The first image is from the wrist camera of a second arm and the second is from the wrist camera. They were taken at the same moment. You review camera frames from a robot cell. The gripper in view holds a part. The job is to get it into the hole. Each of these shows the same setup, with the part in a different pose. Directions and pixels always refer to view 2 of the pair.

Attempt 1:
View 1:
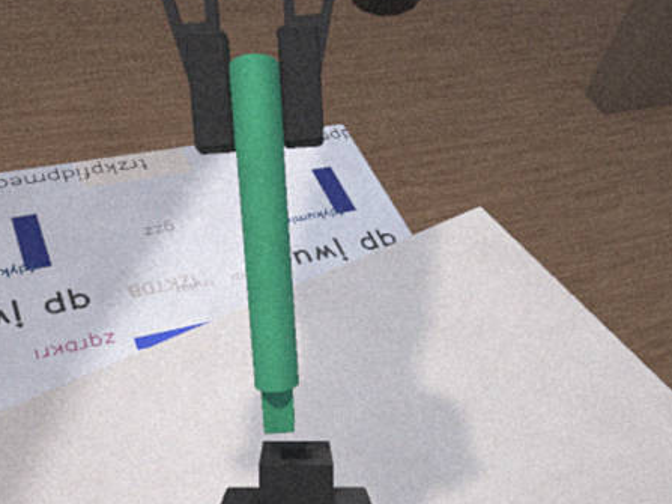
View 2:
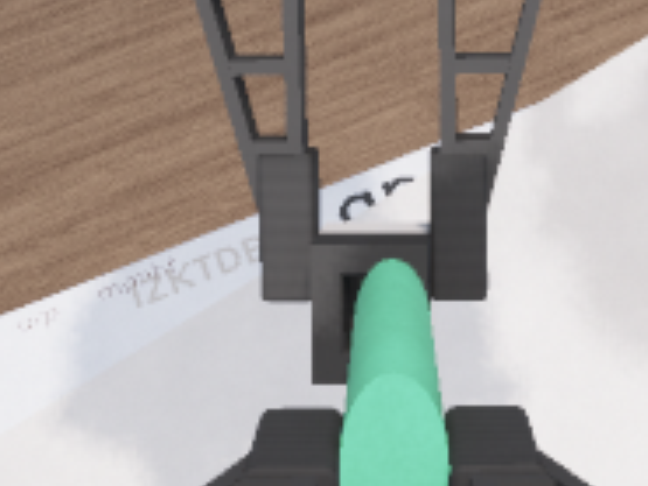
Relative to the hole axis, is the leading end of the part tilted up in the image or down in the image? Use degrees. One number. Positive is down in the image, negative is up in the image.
0.0
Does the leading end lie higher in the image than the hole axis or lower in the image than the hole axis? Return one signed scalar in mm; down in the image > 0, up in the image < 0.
-1.6
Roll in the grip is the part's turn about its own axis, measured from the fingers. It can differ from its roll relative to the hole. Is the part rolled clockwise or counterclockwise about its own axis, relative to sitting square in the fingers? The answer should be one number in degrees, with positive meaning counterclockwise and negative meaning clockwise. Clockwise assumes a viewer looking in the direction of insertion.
0.0
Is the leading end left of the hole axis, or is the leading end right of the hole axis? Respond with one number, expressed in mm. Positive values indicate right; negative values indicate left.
4.0
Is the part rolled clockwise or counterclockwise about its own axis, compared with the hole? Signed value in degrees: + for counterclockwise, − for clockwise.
0.0
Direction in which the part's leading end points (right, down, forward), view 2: [-0.01, -0.14, 0.99]

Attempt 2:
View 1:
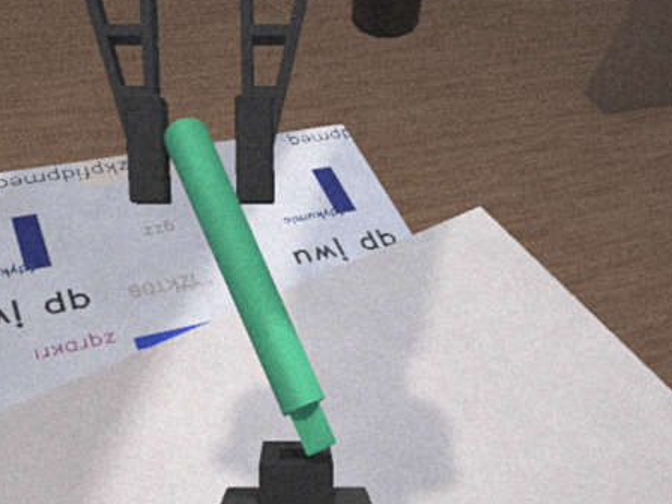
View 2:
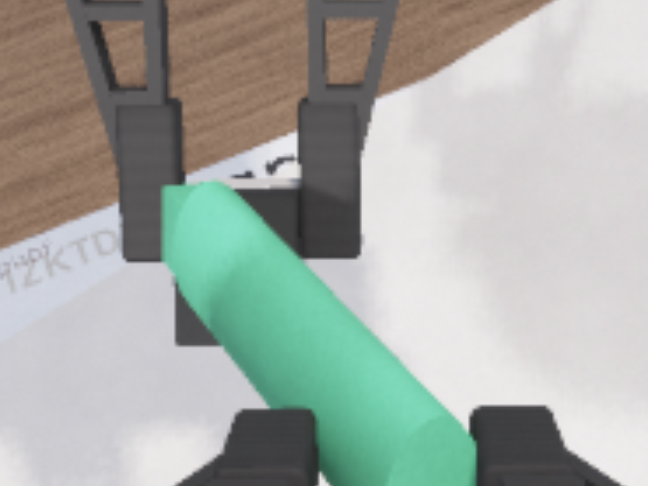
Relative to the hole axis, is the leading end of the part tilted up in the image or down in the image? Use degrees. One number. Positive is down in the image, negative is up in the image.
-13.4
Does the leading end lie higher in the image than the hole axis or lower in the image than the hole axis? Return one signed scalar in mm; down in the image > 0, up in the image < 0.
-8.1
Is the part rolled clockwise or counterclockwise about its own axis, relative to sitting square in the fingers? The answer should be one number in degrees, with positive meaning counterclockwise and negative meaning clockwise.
-3.1
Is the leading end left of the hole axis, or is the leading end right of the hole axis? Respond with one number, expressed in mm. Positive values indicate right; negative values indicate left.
-6.5
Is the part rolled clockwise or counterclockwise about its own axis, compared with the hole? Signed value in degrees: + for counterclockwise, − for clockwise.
0.0
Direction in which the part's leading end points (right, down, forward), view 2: [-0.41, -0.35, 0.84]

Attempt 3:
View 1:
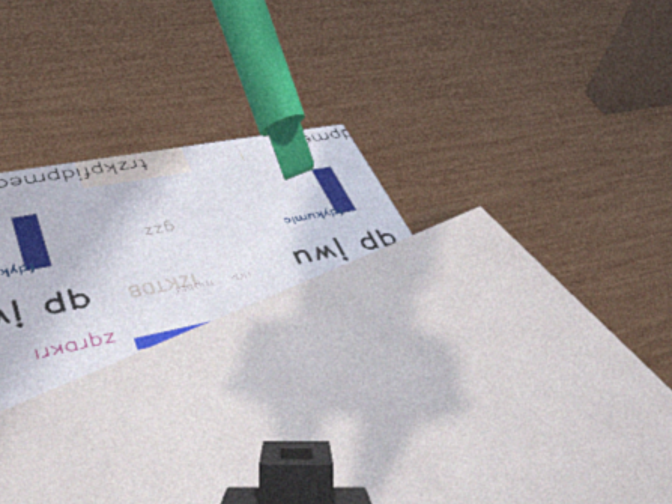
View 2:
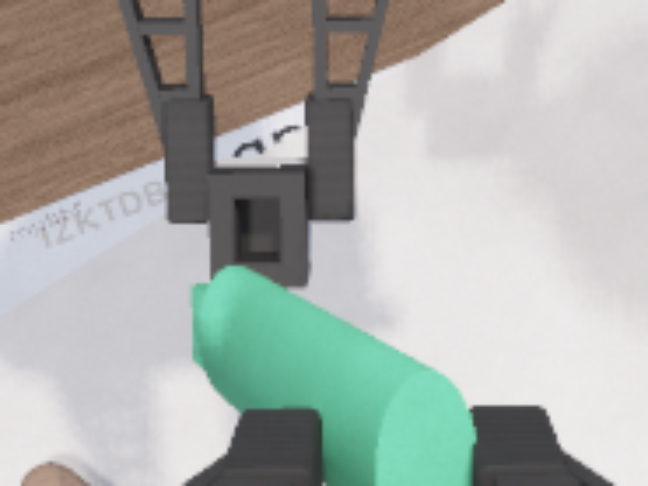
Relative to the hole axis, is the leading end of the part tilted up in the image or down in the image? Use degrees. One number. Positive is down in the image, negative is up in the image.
1.7
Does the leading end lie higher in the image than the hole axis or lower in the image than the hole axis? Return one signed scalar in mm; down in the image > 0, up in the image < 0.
1.8
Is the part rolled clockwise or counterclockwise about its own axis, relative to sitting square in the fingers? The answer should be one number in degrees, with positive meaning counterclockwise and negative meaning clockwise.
0.3
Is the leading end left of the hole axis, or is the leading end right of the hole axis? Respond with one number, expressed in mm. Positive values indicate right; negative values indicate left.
-0.7
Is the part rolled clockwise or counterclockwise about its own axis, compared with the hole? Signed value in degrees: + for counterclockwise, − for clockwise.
0.0
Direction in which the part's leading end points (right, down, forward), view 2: [-0.37, -0.12, 0.92]

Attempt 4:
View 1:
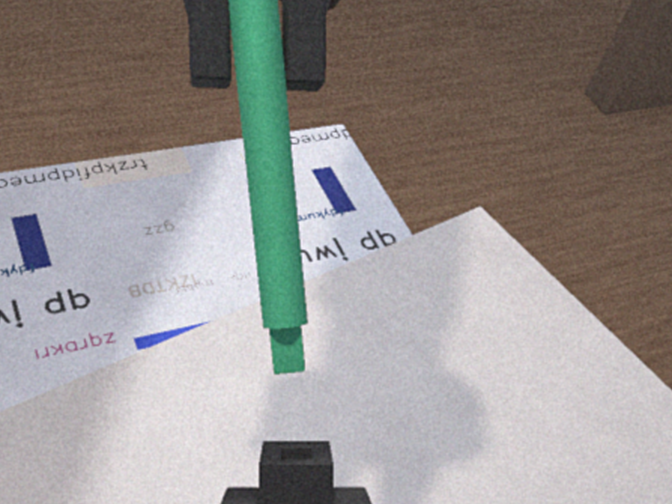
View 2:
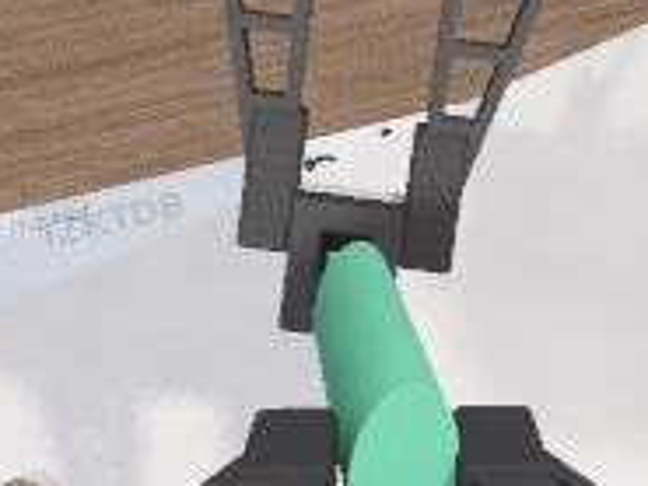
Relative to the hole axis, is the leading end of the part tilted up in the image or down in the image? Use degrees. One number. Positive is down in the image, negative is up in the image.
-2.9
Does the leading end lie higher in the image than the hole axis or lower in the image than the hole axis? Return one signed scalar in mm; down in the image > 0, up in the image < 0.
-0.5
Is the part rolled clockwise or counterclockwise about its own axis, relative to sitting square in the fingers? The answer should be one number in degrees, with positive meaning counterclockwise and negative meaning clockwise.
-9.5
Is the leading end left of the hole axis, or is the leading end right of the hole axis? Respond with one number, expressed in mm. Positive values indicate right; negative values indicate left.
1.6
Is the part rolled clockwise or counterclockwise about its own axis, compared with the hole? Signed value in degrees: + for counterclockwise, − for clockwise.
-0.9
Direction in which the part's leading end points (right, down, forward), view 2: [-0.10, -0.19, 0.98]
